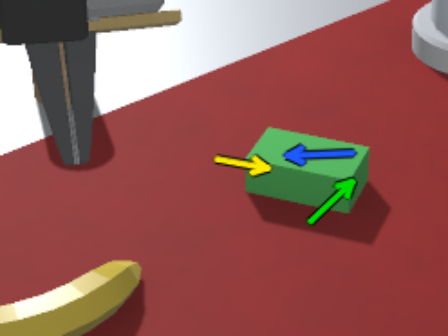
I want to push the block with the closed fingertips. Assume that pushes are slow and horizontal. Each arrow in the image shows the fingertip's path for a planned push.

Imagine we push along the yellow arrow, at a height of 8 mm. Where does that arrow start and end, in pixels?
From [217, 159] to [267, 168]

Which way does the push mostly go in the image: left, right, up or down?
right

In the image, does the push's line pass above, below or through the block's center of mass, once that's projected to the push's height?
Through it

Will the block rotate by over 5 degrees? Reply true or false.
false
